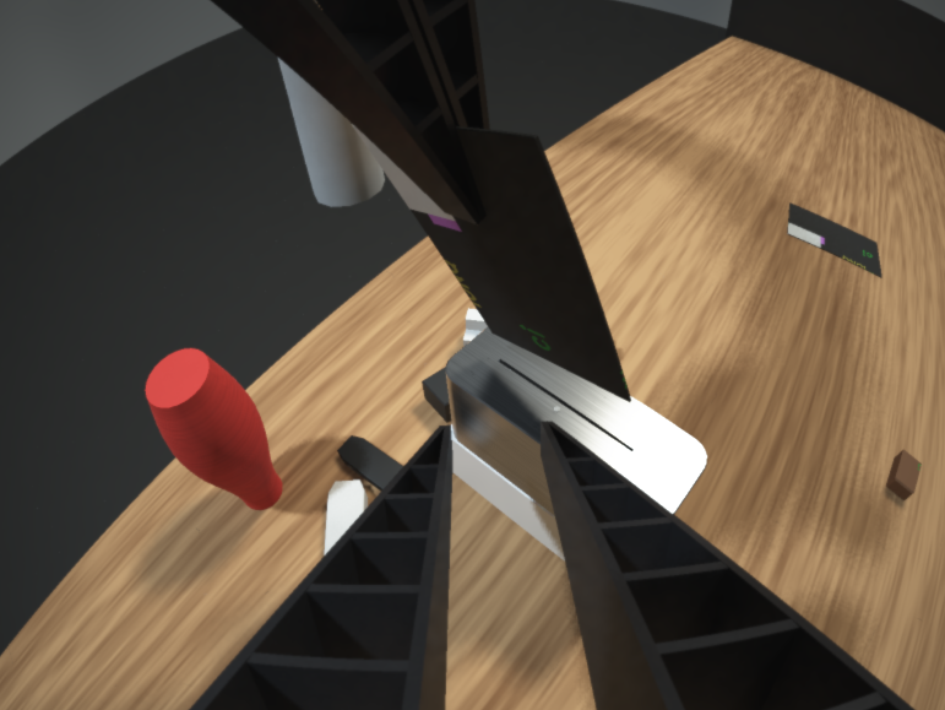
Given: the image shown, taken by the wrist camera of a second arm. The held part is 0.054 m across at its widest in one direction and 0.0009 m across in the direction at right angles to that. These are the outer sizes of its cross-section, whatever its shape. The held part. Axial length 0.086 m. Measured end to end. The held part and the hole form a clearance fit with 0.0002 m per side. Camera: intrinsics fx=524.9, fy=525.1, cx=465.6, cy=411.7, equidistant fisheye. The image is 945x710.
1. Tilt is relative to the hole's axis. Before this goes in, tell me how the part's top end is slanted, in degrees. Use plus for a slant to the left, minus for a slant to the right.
+19.8°
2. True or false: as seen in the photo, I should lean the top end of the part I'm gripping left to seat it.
False
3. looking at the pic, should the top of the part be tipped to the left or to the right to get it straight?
right
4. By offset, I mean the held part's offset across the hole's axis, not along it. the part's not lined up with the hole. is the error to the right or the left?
to the left
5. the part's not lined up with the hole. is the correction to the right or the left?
to the right
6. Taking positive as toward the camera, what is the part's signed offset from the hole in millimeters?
-3.4 mm
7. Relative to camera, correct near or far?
Near
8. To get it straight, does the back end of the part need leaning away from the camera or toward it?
Away from the camera
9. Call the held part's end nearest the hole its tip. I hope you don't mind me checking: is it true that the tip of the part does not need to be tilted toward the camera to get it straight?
No
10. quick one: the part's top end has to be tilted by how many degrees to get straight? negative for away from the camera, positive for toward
-9.5°
